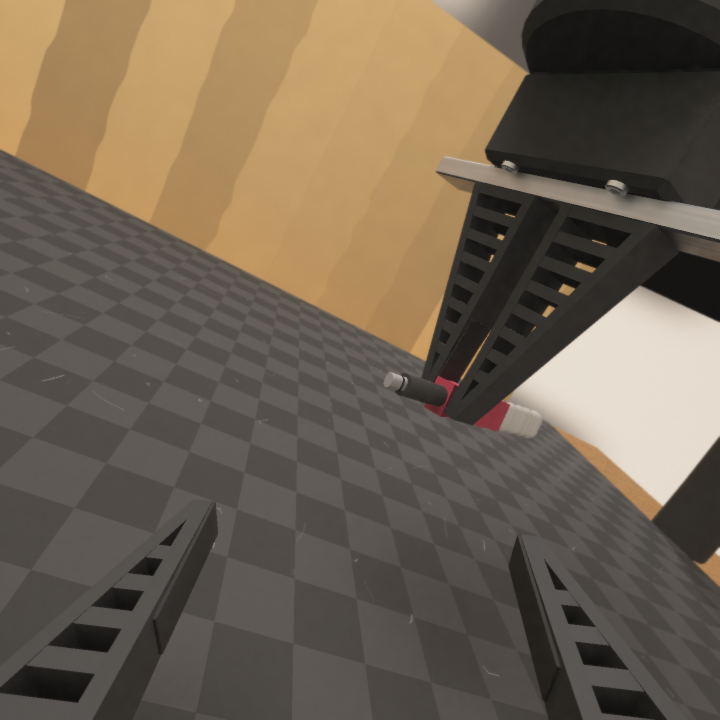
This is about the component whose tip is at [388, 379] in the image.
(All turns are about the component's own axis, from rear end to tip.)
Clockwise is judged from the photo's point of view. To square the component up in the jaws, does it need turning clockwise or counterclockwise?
Clockwise
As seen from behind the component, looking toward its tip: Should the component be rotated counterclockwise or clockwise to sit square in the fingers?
Counterclockwise
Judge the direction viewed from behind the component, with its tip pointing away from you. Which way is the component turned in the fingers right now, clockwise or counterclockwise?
Clockwise
